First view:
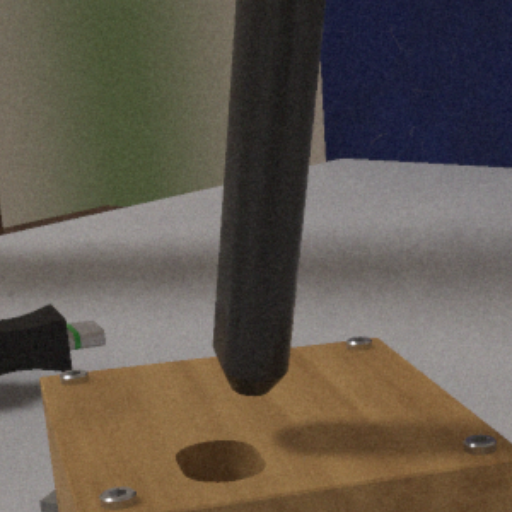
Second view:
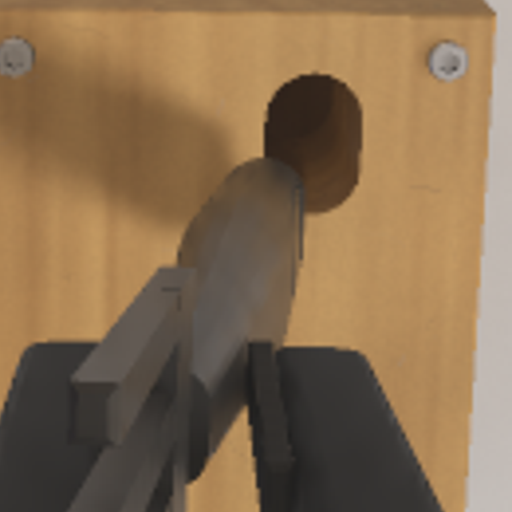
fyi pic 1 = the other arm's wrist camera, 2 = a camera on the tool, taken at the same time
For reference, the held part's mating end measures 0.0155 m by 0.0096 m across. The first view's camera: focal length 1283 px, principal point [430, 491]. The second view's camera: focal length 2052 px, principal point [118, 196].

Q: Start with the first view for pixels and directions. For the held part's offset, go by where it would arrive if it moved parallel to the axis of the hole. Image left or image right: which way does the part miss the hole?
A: Image right

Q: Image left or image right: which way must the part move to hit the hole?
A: Image left
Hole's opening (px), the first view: [220, 460]

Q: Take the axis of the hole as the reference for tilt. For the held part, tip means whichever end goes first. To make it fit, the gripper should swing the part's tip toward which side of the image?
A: Right

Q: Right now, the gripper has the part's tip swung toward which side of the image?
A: Left
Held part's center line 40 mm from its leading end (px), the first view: [271, 105]

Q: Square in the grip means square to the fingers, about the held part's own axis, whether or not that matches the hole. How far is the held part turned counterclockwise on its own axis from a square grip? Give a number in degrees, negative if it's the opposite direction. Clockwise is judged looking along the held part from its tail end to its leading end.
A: -1
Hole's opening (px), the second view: [312, 144]
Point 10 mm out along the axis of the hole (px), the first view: [214, 392]
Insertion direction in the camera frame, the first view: [0.02, 0.93, 0.37]

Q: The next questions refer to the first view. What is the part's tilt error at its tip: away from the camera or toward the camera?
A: The tip is off by 11° away from the camera.
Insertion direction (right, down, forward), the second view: [0.01, -0.29, 0.96]

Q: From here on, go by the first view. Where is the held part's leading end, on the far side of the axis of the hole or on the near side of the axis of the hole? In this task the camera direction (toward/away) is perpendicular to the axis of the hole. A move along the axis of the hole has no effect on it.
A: Far side

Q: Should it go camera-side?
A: Yes.
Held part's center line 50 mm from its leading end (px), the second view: [240, 273]
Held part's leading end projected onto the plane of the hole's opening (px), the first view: [252, 439]
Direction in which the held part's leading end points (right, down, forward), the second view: [0.11, -0.08, 0.99]
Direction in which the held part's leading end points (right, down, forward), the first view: [-0.15, 0.85, 0.51]
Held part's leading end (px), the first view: [248, 381]
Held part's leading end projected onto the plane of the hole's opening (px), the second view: [259, 199]
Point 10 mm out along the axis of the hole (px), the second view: [320, 167]
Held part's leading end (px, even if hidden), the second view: [263, 221]
